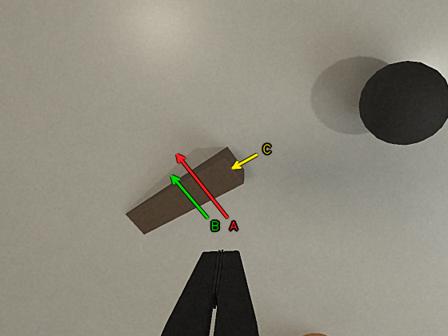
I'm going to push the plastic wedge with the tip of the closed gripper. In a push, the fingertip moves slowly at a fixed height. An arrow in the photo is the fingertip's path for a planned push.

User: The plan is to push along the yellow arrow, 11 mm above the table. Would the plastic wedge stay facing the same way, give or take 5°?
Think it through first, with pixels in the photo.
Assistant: The push goes from (256, 154) to (233, 167).
In the photo, it goes mostly left.
The center of mass is at (196, 187).
The push's line passes through the center of mass.
Pushing left, through the center of mass, slides it with almost no turn.
Answer: Yes.
